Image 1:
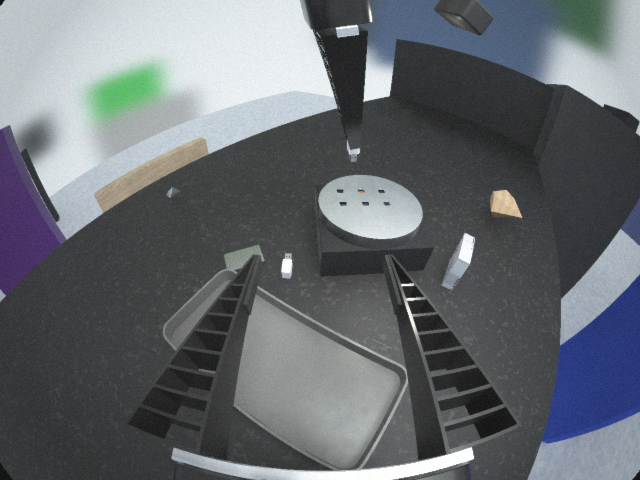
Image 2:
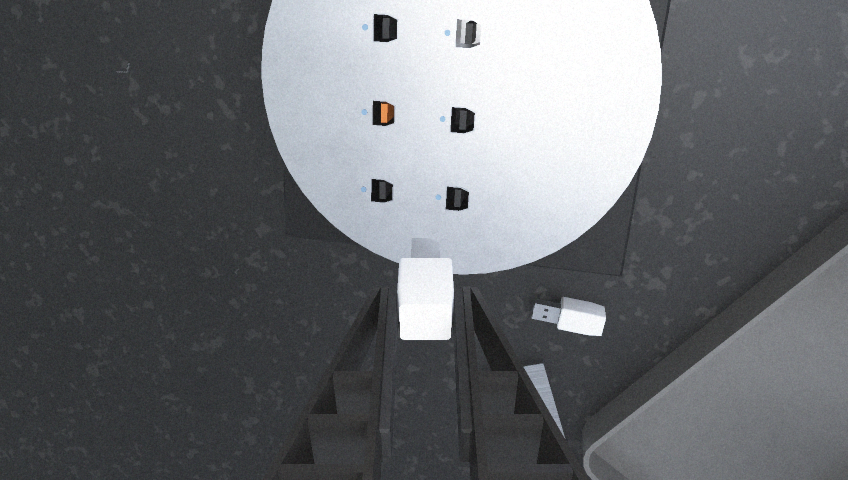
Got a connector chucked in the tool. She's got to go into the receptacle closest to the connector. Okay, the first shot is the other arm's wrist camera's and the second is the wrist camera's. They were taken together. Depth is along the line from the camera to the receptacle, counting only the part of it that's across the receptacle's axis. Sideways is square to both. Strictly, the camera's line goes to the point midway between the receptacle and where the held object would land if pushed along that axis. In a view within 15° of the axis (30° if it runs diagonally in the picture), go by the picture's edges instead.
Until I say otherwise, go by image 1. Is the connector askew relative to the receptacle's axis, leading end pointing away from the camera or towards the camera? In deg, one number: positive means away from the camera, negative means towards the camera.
12
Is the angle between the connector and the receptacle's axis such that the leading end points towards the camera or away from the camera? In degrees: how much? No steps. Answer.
Away, 12°
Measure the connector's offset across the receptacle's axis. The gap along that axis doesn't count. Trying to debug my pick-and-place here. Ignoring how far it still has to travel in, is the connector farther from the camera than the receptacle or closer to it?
Farther
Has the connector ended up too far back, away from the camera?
Yes
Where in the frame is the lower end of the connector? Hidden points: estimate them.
(352, 159)
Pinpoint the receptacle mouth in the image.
(343, 203)
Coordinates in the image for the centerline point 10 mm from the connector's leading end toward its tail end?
(353, 152)
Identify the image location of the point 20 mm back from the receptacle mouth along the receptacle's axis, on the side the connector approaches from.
(344, 190)
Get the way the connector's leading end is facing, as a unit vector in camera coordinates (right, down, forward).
[0.07, 0.57, 0.82]
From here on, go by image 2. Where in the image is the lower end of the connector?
(425, 250)
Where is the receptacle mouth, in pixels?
(457, 199)
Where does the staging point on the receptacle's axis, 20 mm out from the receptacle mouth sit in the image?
(448, 219)
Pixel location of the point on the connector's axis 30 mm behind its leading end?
(425, 318)
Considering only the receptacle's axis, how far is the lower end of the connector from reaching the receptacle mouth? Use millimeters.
59.0 mm
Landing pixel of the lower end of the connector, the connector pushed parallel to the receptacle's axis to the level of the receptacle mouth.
(457, 183)
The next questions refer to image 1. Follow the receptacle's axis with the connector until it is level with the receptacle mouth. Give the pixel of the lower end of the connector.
(347, 203)
